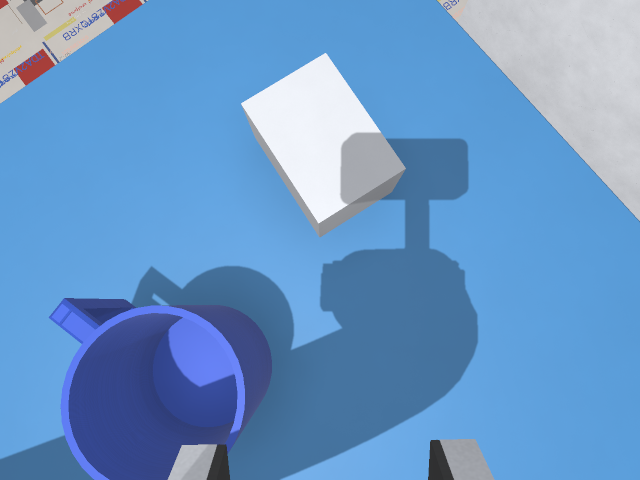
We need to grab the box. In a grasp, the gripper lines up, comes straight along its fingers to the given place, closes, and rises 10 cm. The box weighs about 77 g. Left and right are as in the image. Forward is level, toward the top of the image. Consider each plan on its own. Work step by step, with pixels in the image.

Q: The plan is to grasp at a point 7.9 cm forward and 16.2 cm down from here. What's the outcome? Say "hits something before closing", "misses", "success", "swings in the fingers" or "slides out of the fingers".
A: Open fingertips: (292, 231) and (360, 229)
Their height above the table: 4.9 cm
Way in: clear.
The fingers overlap it by 0.5 cm from their tips.
They meet a corner or a slope.
That's too steep for friction to hold.
Answer: slides out of the fingers

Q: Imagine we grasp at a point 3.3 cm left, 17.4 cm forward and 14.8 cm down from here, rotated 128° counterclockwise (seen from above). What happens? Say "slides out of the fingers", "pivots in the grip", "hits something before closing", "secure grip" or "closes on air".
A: Open fingertips: (250, 47) and (292, 96)
Their height above the table: 6.3 cm
Way in: clear.
Between the pads: nothing. They close 0.3 cm short of it.
Answer: closes on air

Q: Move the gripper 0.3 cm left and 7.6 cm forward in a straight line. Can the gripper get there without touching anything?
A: Path of the gripper's tip: (329, 477) to (314, 130)
Height above the table: 21.0 cm to 21.0 cm
Nothing is in the way.
Answer: Yes.

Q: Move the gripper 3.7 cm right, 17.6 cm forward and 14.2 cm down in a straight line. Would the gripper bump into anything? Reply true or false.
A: Path of the gripper's tip: (329, 477) to (388, 62)
Height above the table: 21.0 cm to 6.9 cm
Nothing is in the way.
Answer: false
